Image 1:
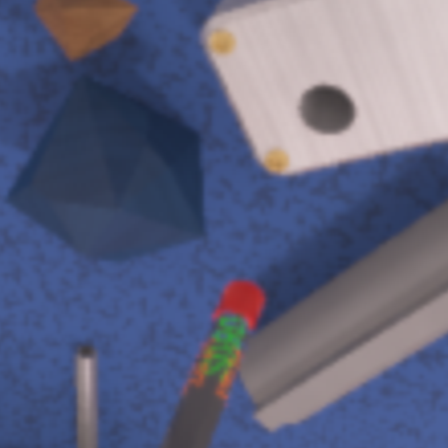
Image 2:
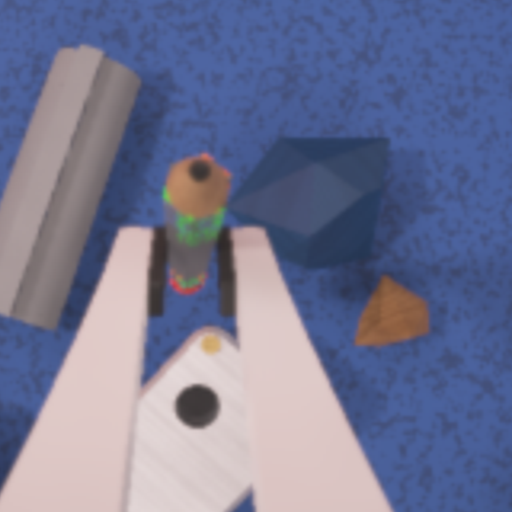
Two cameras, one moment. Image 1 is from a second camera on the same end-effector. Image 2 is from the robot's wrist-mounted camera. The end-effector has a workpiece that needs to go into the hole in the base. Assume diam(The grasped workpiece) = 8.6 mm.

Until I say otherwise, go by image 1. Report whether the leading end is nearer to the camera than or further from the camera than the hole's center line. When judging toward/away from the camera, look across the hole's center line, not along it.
further

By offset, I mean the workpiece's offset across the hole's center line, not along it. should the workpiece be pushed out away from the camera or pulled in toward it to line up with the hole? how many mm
pulled in toward the camera, 34 mm

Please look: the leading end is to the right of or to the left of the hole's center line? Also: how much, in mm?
left, 4 mm

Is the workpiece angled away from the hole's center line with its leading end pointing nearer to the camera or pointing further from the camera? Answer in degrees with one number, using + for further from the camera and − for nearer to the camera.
-1

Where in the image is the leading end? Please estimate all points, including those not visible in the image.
[245, 293]

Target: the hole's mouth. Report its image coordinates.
[327, 109]

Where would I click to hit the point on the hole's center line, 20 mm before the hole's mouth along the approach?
[312, 153]

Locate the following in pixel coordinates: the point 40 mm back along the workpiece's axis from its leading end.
[194, 421]

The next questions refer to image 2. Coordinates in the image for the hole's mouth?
[197, 406]

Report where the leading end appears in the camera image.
[187, 276]

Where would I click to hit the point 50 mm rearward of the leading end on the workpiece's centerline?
[190, 248]

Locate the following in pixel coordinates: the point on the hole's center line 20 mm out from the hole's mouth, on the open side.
[197, 412]

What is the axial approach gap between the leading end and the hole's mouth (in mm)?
28 mm

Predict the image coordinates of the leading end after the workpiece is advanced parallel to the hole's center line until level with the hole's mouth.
[188, 285]

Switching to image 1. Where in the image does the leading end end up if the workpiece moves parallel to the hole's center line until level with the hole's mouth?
[270, 223]
